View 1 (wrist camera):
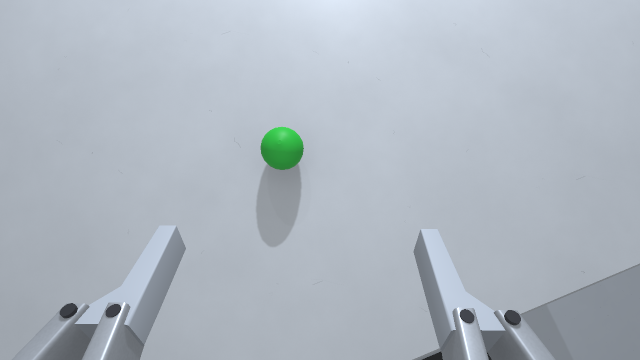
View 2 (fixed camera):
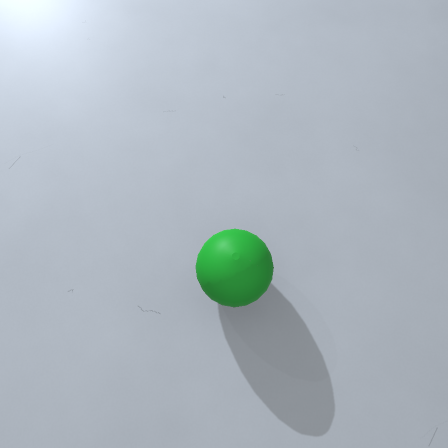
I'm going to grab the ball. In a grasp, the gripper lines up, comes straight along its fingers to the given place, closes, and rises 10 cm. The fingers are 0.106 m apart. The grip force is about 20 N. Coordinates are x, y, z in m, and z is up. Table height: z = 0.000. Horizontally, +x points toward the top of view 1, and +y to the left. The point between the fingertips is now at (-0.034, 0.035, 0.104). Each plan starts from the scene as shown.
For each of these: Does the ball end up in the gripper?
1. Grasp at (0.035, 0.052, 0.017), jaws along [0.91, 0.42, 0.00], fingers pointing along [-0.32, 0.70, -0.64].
Yes.
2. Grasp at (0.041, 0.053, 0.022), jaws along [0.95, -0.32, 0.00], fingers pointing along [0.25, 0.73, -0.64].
Yes.
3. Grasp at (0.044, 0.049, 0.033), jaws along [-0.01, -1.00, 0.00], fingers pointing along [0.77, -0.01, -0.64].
No.
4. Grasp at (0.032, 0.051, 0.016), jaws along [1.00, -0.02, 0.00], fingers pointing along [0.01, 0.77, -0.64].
Yes.
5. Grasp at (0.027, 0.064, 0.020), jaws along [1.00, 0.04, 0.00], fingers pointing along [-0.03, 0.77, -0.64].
Yes.
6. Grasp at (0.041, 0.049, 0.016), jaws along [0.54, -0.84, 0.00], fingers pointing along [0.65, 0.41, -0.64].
Yes.
